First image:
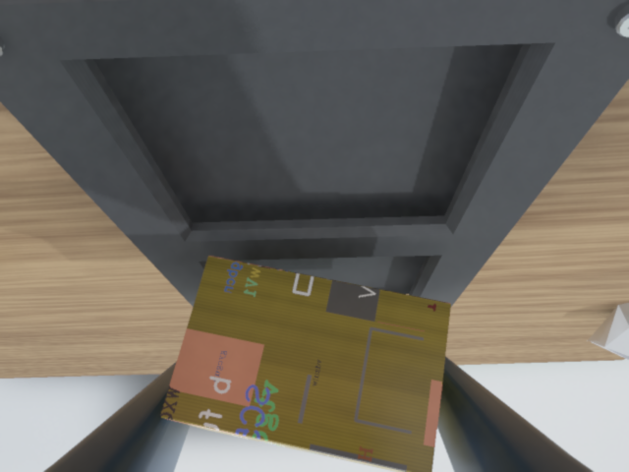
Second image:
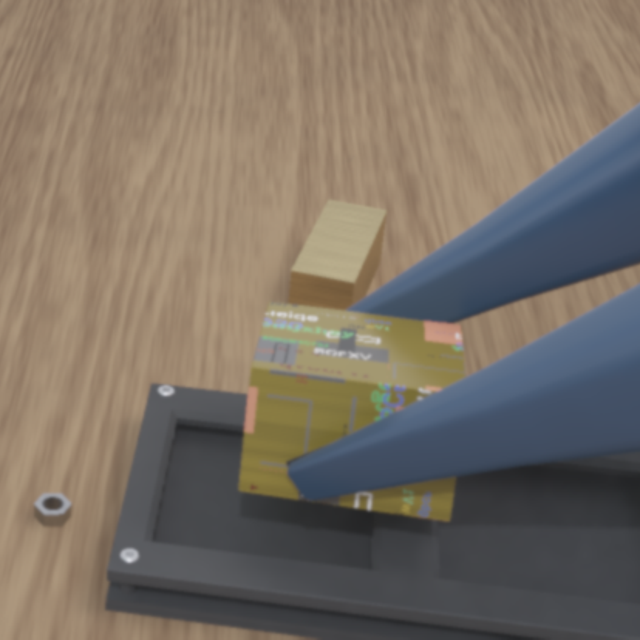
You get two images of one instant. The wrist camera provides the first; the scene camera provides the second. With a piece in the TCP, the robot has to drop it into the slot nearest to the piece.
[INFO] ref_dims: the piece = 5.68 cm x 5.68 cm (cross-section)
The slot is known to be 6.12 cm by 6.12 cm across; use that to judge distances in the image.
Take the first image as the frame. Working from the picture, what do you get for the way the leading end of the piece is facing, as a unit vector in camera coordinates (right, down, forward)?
[0.20, -0.91, 0.37]

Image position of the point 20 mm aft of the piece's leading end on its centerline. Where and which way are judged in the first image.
(310, 382)

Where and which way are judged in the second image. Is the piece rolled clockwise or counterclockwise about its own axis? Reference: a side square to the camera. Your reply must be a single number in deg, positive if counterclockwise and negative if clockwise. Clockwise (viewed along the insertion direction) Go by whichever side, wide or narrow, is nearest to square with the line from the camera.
1

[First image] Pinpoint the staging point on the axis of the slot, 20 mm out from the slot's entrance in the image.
(323, 355)

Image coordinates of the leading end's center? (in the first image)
(325, 309)

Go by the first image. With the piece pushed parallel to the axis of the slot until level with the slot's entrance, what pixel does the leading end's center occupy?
(324, 271)

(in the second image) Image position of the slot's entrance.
(268, 484)

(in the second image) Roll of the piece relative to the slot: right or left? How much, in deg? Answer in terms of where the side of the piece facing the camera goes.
2° left

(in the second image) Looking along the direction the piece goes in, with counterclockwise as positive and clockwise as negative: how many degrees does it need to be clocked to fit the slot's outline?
2°

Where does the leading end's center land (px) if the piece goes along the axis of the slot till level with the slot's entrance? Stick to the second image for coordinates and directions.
(342, 495)

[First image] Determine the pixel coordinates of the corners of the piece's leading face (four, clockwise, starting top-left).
(208, 254), (451, 302), (409, 349), (239, 314)

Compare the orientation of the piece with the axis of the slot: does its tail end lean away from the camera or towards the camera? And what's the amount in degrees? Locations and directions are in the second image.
13° away

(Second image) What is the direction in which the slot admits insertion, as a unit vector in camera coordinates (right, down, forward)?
[-0.02, 0.88, 0.48]

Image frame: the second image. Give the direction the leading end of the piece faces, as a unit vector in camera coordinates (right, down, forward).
[-0.06, 0.96, 0.28]

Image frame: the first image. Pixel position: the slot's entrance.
(322, 292)

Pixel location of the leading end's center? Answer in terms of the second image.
(346, 464)

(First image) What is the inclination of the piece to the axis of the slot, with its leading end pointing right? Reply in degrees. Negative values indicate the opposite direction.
12

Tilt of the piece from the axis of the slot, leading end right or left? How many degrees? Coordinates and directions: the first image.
12° right
